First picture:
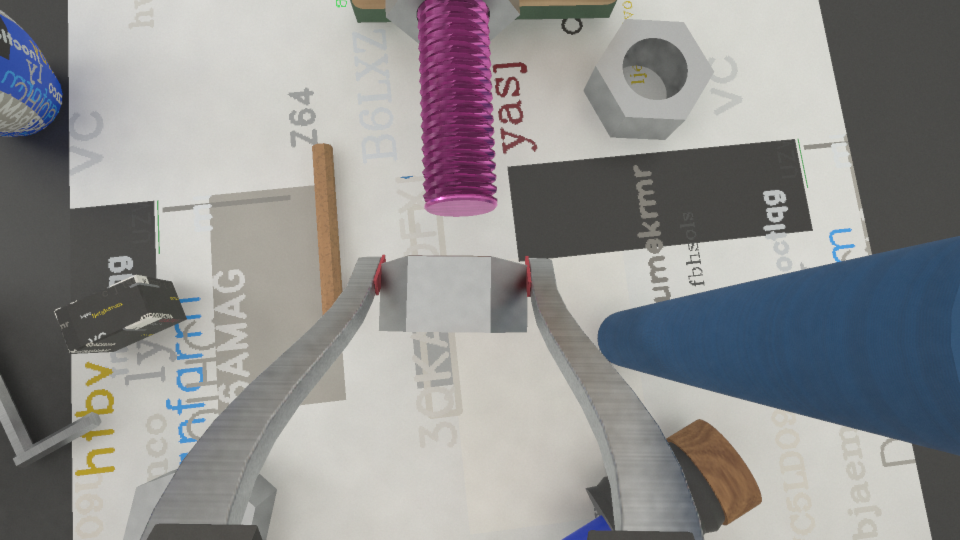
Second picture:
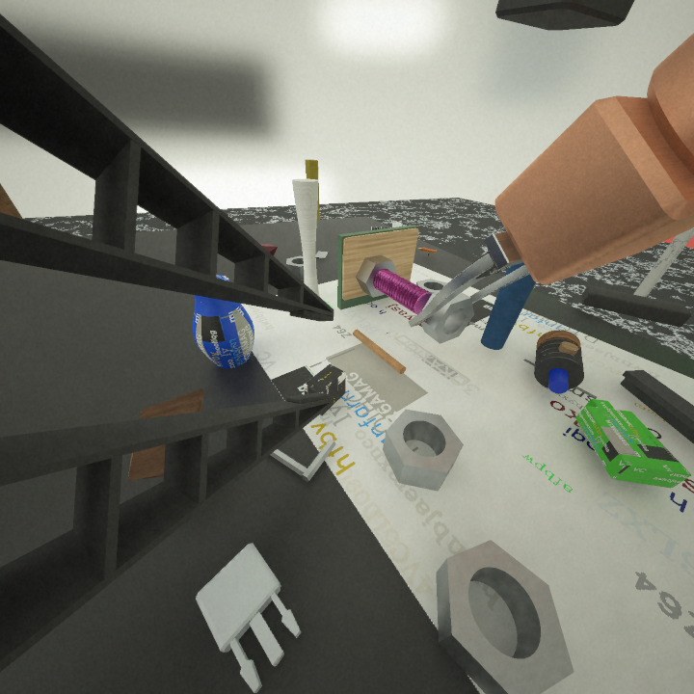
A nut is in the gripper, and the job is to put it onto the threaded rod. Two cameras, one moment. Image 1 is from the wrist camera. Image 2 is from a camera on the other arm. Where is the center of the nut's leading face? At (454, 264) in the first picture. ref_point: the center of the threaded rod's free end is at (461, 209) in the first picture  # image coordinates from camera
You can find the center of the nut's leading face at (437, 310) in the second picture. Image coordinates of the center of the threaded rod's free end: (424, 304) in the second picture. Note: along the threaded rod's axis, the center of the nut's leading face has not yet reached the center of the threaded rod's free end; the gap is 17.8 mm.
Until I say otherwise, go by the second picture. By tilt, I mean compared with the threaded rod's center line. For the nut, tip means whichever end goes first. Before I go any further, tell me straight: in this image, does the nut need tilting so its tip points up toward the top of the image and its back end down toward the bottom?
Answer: No
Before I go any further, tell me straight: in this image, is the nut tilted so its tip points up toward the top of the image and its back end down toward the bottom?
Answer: Yes
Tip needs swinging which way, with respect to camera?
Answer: Toward the camera.
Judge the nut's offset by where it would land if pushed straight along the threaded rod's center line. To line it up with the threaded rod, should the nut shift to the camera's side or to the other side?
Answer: the other side
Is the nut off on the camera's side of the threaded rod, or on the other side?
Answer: the camera's side
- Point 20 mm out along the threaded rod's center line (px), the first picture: (463, 272)
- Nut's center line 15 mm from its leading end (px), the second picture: (450, 318)
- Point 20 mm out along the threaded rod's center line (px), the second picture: (440, 314)
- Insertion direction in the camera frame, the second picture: [-0.52, -0.53, 0.68]
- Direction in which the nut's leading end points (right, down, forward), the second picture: [-0.47, -0.55, 0.69]
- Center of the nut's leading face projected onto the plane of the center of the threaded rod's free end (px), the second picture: (423, 301)
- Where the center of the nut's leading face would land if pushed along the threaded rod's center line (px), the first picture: (451, 206)
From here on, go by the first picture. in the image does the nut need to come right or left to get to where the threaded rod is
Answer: right
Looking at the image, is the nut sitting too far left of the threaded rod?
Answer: Yes
